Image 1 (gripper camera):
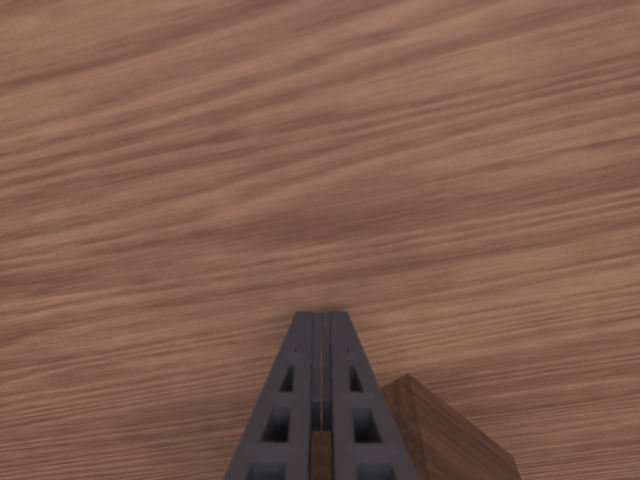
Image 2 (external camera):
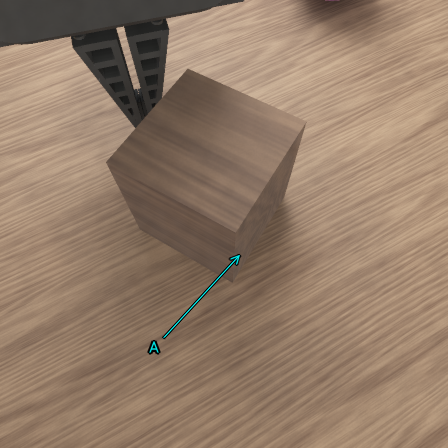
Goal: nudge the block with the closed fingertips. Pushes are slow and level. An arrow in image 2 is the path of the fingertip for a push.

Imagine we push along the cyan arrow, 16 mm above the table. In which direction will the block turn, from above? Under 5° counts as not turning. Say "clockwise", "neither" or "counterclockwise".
counterclockwise
